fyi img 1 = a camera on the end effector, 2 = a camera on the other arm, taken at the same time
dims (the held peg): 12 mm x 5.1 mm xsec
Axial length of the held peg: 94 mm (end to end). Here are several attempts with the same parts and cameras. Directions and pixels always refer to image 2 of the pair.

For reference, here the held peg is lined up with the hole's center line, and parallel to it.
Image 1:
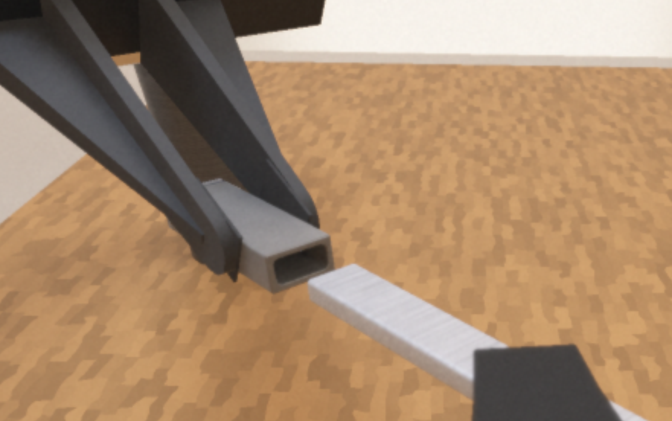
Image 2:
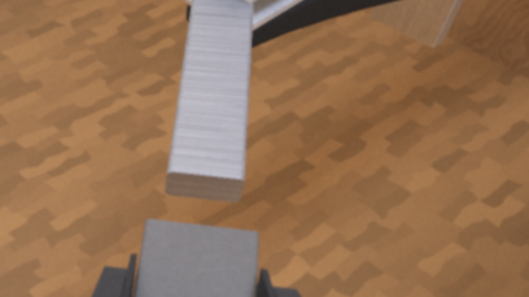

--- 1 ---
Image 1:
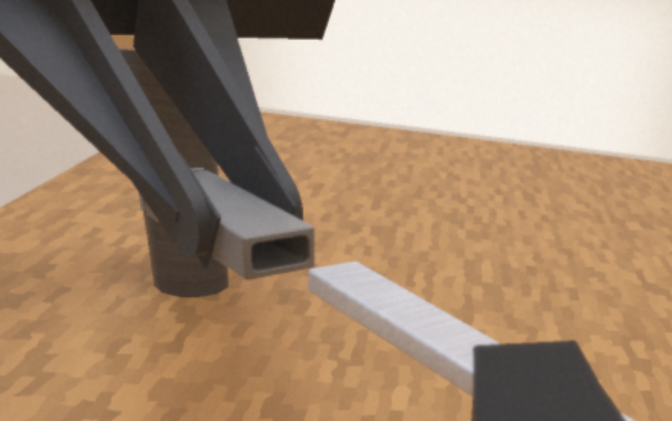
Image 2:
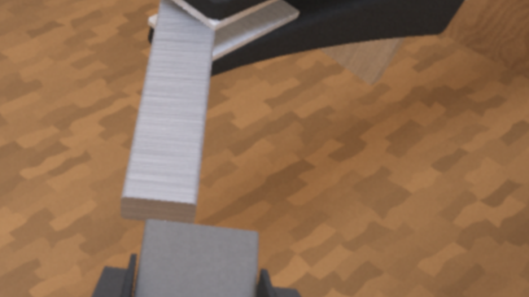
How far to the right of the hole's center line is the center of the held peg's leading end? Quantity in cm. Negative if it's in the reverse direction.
-0.67
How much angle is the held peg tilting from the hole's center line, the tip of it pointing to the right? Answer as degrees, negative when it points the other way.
0
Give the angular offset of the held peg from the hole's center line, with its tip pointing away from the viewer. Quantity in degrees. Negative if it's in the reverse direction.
-1
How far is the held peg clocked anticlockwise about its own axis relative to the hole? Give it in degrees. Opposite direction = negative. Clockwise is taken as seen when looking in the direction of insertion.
-1

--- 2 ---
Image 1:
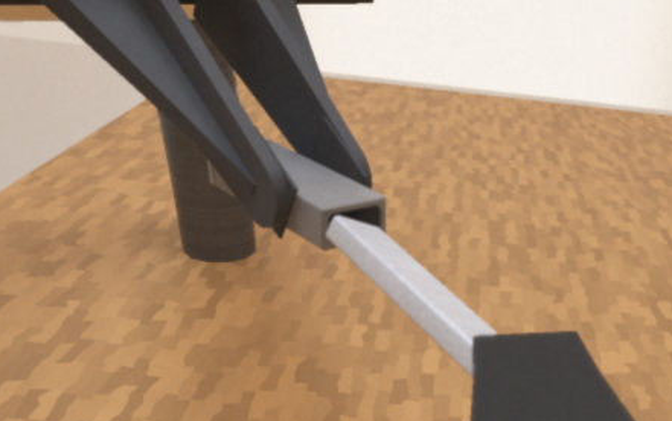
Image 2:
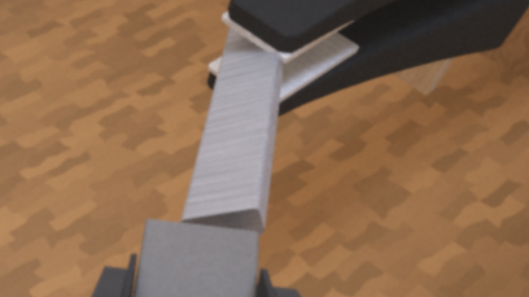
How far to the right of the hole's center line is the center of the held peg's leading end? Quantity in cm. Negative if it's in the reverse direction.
0.32
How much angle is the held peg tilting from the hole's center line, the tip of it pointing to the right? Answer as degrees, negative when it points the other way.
-4
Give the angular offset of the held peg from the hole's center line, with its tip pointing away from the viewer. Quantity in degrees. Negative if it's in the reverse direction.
-8
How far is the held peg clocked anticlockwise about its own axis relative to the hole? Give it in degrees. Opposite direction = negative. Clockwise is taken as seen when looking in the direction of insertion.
-24

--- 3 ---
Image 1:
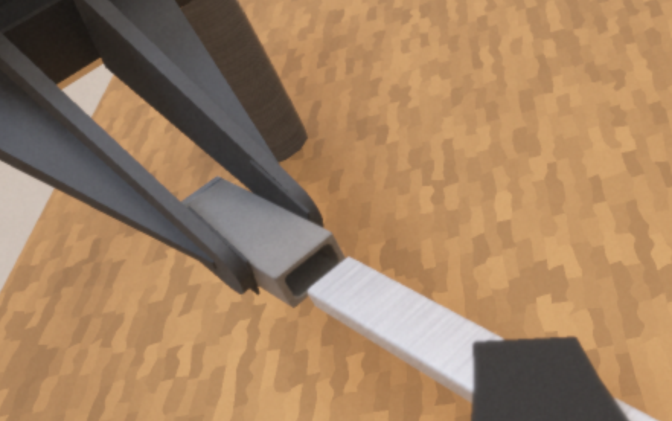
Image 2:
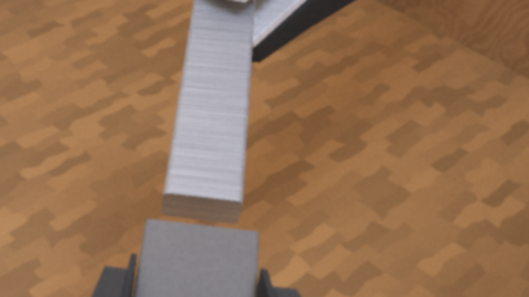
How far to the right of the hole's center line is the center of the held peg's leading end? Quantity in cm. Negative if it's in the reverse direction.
-0.01
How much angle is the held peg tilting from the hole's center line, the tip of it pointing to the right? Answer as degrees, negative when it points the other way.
0
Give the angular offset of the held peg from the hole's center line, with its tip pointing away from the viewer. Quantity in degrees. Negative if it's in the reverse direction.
0
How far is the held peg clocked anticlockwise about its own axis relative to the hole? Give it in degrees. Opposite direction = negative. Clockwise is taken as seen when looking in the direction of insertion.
0

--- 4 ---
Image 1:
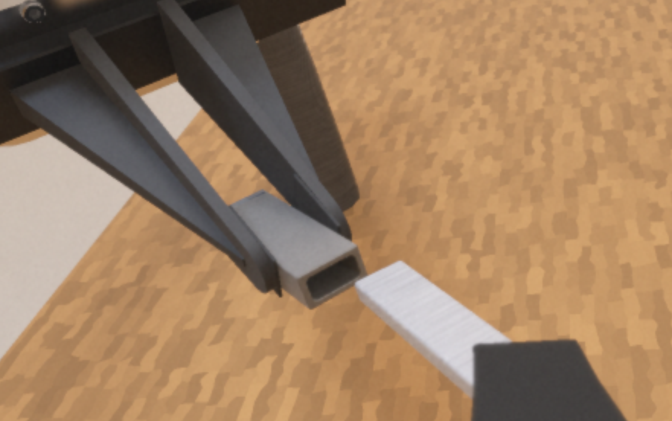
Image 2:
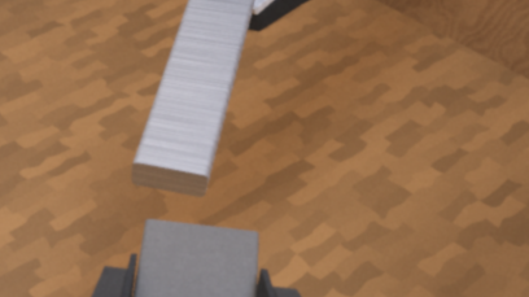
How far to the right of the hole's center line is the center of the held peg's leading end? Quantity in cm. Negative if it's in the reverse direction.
-0.55
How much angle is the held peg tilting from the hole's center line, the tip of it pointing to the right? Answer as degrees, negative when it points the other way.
-7
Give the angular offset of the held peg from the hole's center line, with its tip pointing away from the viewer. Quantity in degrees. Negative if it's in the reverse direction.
3
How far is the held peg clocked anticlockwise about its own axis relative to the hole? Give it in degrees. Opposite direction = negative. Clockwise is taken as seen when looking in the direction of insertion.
0
